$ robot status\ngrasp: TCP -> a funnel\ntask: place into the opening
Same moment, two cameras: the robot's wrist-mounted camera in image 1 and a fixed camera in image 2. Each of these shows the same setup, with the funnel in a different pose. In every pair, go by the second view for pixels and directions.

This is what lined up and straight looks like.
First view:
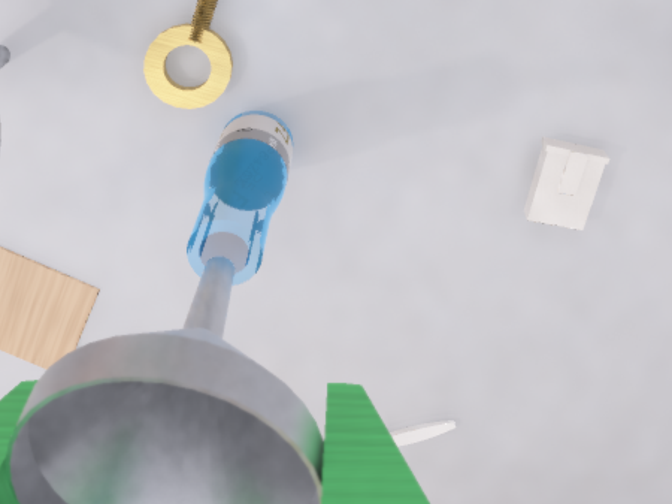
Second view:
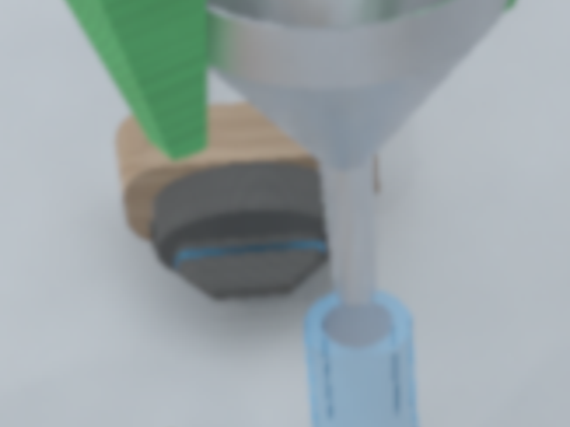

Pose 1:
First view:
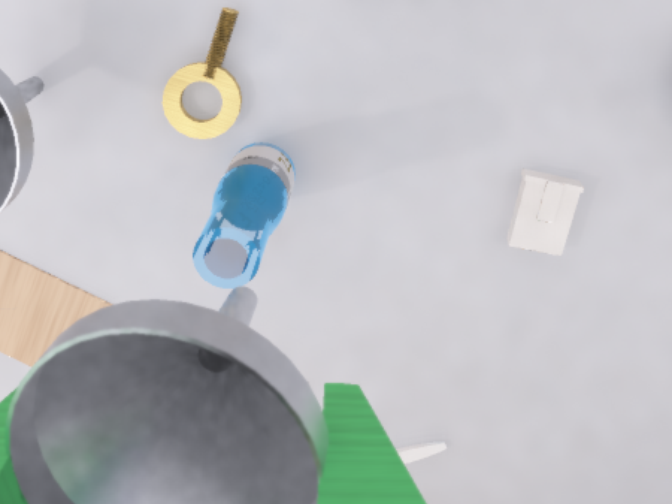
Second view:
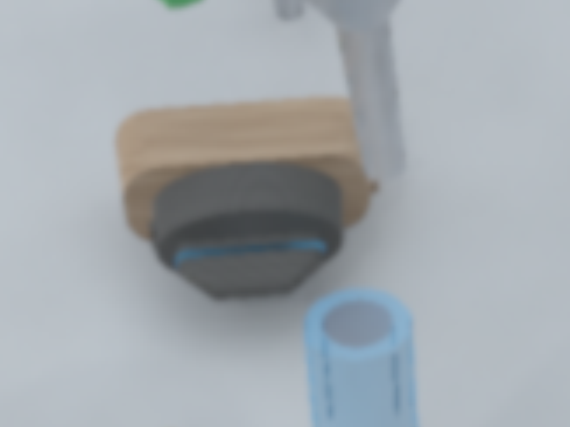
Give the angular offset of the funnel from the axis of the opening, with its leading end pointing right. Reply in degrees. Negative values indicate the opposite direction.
5
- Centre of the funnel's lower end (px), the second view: (385, 168)
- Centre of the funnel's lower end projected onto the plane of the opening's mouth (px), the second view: (392, 293)

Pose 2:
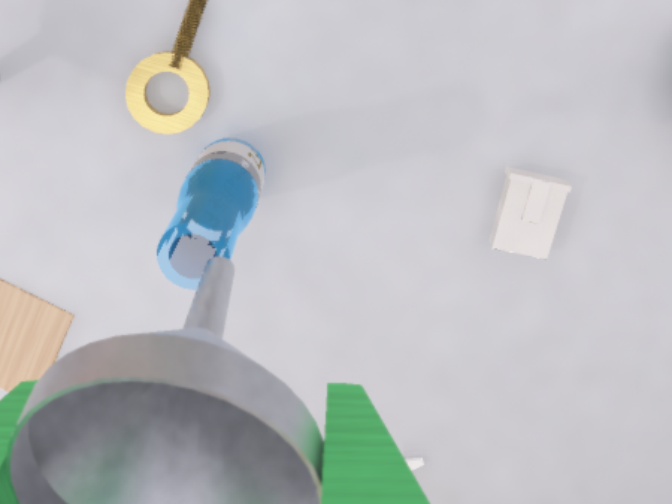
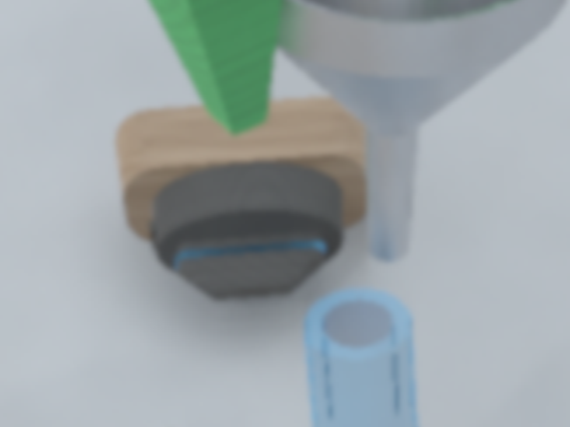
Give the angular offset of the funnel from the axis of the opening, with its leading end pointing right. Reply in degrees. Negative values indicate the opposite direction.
-3
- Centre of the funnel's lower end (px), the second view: (388, 247)
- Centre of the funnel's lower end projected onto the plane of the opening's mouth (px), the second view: (391, 297)

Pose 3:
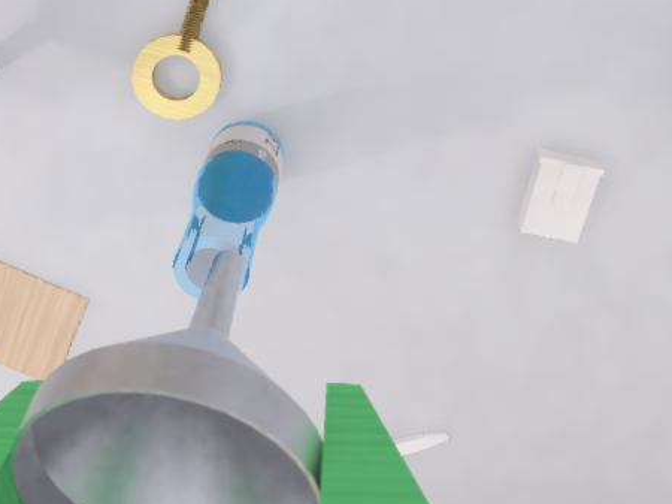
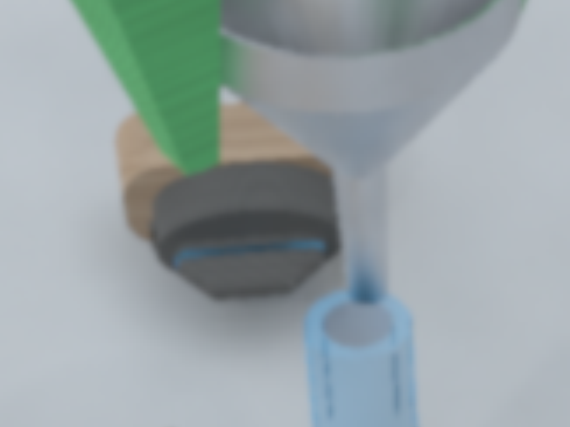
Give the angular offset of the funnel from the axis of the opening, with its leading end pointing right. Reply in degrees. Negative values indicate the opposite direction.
0
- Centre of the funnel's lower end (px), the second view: (368, 290)
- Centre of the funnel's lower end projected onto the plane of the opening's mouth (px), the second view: (368, 300)
